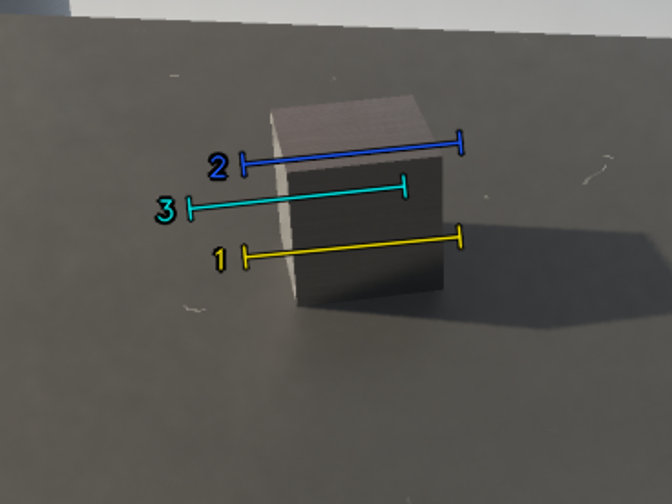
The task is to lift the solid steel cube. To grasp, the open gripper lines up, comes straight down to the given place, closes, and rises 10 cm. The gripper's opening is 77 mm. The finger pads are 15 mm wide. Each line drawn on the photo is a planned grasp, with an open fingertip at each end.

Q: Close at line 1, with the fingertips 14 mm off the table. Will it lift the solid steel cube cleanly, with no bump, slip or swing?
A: Yes
